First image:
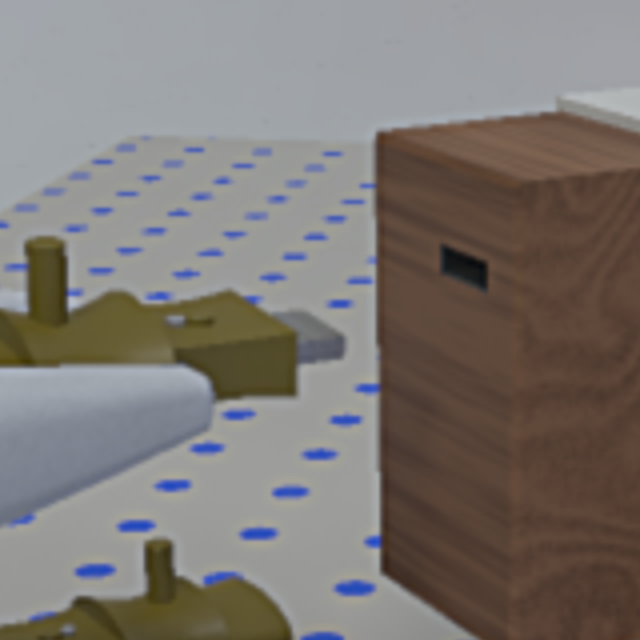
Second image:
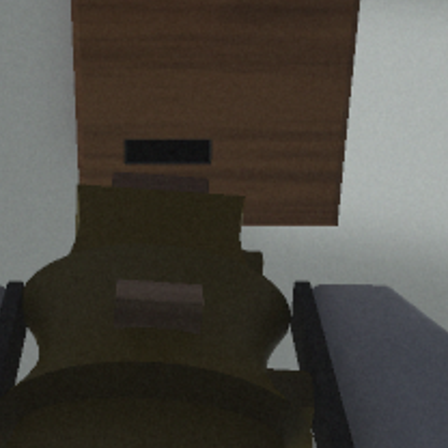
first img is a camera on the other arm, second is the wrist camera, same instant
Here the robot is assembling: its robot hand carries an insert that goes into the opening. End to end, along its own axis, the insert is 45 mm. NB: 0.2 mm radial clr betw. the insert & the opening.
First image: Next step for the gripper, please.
Twist the insert 4 degrees counterclockwise, as seen from its tail end. Move the insert 4.7 mm up in the image. Then guide it straight in.

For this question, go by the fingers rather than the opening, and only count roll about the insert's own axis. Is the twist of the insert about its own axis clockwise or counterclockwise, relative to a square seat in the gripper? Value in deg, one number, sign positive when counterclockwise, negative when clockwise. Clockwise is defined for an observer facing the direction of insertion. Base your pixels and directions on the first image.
-4

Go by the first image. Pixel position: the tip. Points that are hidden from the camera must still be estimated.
[324, 333]

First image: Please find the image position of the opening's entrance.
[464, 268]

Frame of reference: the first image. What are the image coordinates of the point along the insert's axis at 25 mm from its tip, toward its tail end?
[103, 363]

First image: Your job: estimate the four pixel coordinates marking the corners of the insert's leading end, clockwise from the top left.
[305, 310], [345, 335], [344, 357], [304, 331]

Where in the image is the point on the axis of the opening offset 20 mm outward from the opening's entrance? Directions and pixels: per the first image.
[296, 291]

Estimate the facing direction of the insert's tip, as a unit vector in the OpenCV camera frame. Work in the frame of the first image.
[0.87, -0.20, 0.44]

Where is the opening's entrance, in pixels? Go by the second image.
[167, 151]

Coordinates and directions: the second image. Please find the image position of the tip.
[160, 184]

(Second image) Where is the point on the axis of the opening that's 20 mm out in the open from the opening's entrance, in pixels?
[169, 236]

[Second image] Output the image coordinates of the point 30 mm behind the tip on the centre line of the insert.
[152, 384]

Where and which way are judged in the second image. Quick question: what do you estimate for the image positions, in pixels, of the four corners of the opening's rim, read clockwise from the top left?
[126, 141], [209, 141], [208, 162], [126, 162]

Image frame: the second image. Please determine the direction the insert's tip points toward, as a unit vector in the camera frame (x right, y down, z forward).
[0.02, -0.45, 0.89]

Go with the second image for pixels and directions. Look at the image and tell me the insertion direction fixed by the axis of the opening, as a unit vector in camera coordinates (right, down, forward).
[0.00, -0.44, 0.90]

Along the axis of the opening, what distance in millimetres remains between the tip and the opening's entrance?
17.4 mm

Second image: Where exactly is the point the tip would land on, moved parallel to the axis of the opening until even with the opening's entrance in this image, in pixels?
[160, 117]

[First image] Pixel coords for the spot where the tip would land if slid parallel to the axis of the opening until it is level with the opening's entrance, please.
[468, 312]

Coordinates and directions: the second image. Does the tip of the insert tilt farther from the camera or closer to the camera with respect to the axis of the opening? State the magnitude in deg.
closer, 1 degree

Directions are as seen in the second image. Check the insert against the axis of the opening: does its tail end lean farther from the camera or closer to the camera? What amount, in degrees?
farther, 1 degree
